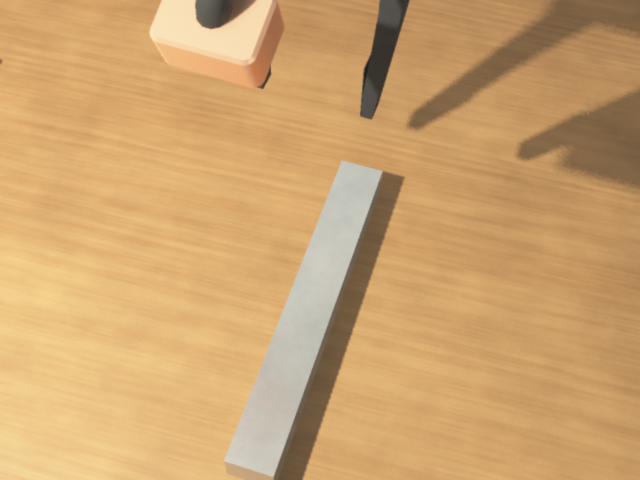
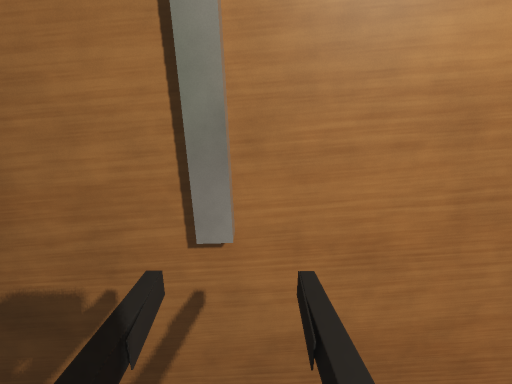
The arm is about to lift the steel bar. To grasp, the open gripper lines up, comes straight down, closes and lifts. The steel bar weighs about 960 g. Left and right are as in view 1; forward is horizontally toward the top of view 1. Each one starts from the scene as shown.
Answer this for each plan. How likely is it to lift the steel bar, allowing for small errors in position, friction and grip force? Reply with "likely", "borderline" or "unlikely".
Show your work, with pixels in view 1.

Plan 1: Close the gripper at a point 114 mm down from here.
Open fingertips: (273, 202) and (353, 226)
Their height above the table: 4 mm
Way in: a finger hits the steel bar at (358, 206).
Answer: unlikely

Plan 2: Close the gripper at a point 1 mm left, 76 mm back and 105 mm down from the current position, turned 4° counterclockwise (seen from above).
Open fingertips: (266, 297) and (355, 320)
Their height above the table: 14 mm
Way in: clear.
The fingers overlap it by 7 mm from their tips.
Width at the pads: 28 mm
Once gripped, the pads press on it head-on.
Weight: about 960 g
Center of mass: (311, 309), 2 mm horizontally from the middle of where it's gripped
The pads can hold that.
Answer: likely

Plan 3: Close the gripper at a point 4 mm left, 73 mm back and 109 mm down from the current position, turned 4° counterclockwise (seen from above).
Open fingertips: (262, 296) and (351, 319)
Their height above the table: 9 mm
Way in: clear.
The fingers overlap it by 11 mm from their tips.
Width at the pads: 27 mm
Once gripped, the pads press on it head-on.
Weight: about 960 g
Center of mass: (311, 309), 1 mm horizontally from the middle of where it's gripped
The pads can hold that.
Answer: likely

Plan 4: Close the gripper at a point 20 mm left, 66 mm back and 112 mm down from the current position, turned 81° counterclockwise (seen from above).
Open fingertips: (256, 336) and (301, 266)
Their height above the table: 6 mm
Way in: a finger hits the steel bar at (304, 255).
Answer: unlikely
